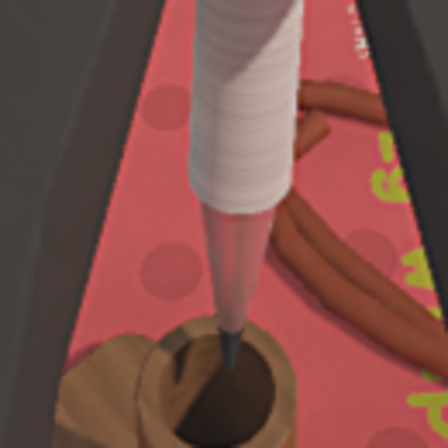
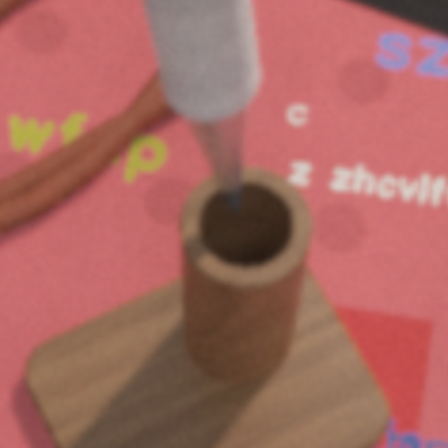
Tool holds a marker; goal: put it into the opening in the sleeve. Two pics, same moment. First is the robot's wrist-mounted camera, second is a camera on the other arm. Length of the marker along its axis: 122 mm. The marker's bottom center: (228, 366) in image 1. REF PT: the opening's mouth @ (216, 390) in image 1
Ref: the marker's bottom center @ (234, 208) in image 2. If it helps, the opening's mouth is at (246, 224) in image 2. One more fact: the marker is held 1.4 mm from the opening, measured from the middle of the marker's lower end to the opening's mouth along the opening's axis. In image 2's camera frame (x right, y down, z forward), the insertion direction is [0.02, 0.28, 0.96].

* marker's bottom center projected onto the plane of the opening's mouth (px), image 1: (228, 373)
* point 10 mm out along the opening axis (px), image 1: (216, 340)
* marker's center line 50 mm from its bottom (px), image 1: (246, 45)
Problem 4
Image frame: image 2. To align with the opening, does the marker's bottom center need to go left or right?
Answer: right
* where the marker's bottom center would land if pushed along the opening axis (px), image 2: (234, 213)
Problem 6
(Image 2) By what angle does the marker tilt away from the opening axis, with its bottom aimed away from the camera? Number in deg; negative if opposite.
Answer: -4
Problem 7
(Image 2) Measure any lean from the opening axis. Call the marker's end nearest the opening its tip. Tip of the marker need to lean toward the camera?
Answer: No
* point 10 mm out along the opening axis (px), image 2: (248, 193)
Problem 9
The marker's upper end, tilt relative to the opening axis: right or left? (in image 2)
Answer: left
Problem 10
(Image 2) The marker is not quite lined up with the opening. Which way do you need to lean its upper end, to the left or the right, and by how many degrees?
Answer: To the right, 7°
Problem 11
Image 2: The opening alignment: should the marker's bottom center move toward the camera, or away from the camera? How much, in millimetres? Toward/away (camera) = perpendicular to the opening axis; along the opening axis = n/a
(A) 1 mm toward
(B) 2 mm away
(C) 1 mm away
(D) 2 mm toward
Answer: D
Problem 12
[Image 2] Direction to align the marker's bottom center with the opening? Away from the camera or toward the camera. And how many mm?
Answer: toward, 2 mm
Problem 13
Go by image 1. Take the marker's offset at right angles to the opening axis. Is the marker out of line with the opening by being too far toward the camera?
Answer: No
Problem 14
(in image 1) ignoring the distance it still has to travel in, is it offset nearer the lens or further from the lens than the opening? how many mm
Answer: further from the lens, 2 mm
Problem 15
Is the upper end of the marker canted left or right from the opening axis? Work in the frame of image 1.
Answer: right
